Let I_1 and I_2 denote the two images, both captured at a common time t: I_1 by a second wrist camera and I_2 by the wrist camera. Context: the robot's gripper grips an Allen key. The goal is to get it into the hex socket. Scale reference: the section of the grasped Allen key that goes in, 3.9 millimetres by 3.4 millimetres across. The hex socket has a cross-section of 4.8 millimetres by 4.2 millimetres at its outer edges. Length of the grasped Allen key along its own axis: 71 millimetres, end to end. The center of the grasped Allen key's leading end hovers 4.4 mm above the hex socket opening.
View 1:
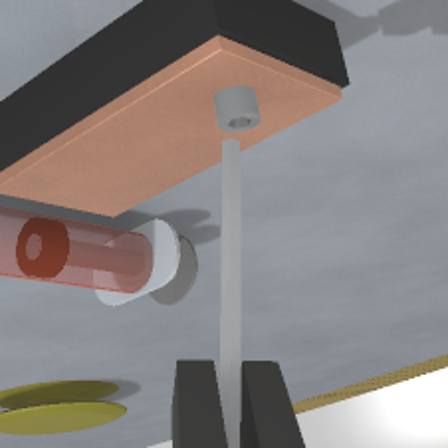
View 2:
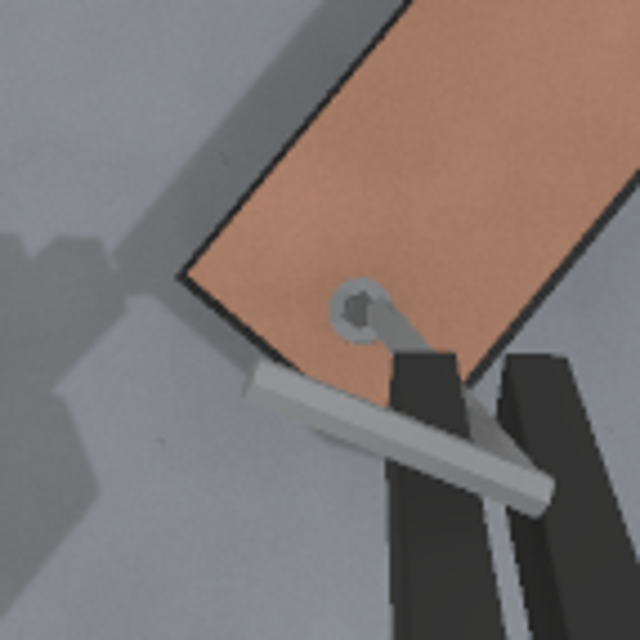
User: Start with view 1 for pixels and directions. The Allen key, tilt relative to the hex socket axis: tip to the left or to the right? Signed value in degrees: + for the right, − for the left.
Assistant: 7
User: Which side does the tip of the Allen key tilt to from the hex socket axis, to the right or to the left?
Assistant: Right
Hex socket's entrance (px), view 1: (239, 122)
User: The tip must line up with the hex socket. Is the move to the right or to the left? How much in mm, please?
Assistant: 2.3 mm right
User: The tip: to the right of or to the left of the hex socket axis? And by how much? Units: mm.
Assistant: 2.3 mm left
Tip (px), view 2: (379, 312)
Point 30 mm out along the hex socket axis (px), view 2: (350, 293)
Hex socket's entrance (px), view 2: (360, 310)
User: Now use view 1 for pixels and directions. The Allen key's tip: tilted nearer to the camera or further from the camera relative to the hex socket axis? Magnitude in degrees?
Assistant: 17° further
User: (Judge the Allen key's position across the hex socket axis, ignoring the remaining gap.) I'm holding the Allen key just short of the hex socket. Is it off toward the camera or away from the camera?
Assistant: It's off toward the camera.
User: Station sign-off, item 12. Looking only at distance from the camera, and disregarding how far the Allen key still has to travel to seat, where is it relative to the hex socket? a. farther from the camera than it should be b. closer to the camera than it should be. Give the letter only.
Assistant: b
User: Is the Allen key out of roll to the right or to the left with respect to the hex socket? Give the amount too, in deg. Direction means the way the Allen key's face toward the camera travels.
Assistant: Unclear from this view: somewhere between 31° left and 3° right. A closer look or another angle would help.
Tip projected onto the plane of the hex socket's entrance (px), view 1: (227, 122)
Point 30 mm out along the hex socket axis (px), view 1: (267, 275)
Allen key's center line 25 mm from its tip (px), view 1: (231, 255)
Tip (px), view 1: (230, 143)
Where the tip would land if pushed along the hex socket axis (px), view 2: (380, 314)
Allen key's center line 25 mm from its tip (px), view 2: (418, 359)
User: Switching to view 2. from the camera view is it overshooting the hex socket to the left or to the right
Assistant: to the right
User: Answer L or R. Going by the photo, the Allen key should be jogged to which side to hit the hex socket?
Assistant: L
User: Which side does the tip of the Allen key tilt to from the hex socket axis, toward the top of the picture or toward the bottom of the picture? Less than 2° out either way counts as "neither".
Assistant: Up
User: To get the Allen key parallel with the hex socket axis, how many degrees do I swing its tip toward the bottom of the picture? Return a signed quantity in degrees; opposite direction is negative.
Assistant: 15
